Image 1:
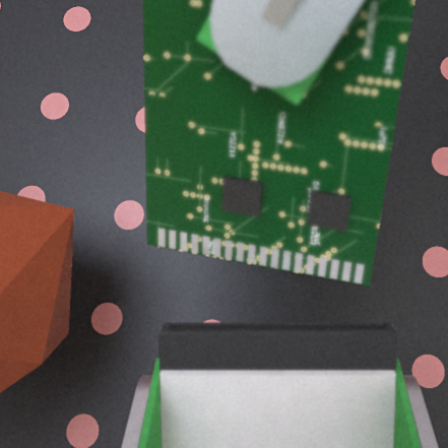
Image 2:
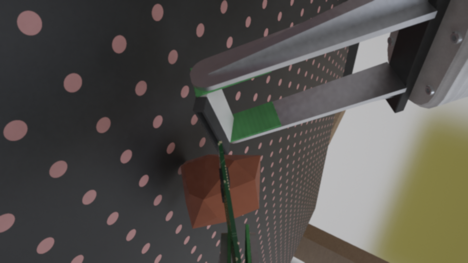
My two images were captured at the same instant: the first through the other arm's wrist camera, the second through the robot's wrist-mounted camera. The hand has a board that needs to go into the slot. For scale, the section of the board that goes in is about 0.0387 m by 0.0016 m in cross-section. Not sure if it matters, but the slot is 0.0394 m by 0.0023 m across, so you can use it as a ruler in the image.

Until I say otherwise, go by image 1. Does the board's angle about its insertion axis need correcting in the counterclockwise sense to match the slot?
Yes.
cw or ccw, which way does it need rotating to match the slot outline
ccw
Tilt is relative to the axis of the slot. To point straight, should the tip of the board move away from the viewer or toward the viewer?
toward
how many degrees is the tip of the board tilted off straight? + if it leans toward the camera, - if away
-17°
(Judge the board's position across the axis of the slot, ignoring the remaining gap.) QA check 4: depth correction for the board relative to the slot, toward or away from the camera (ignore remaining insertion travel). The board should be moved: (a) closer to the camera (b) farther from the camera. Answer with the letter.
b
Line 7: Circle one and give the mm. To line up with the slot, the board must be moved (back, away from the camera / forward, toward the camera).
Back, away from the camera, 5.3 mm
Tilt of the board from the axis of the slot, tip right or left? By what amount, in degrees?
Left, 4 deg
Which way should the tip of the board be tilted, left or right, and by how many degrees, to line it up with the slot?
Right, 4 degrees
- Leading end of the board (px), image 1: (255, 263)
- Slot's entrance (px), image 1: (277, 327)
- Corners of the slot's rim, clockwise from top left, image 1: (169, 324), (385, 324), (388, 329), (167, 329)
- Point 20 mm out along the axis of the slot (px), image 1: (278, 218)
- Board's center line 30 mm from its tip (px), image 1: (267, 93)
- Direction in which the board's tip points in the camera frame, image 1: [-0.06, 0.91, 0.42]
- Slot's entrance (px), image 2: (212, 135)
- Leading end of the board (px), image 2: (221, 165)
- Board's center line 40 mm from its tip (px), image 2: (235, 254)
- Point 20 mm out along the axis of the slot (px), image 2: (205, 174)
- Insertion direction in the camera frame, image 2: [0.12, -0.86, 0.49]
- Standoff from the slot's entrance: 13.4 mm
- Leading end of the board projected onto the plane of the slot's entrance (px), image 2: (225, 139)
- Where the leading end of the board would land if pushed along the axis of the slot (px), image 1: (255, 338)
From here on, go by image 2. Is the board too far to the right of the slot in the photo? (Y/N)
Y
